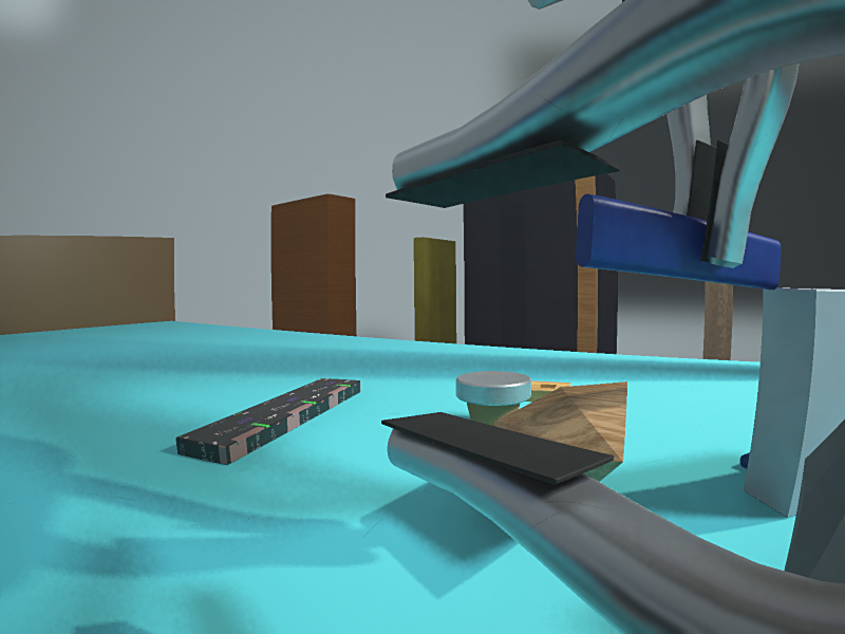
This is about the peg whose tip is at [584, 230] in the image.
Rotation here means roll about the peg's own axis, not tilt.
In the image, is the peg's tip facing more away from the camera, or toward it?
toward
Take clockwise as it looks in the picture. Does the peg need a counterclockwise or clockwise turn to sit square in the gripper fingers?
clockwise
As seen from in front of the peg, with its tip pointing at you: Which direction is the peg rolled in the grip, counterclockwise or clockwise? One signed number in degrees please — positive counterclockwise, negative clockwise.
9
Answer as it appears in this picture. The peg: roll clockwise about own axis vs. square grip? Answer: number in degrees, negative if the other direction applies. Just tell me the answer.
-9
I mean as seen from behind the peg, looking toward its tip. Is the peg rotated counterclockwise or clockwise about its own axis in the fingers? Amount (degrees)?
9° clockwise
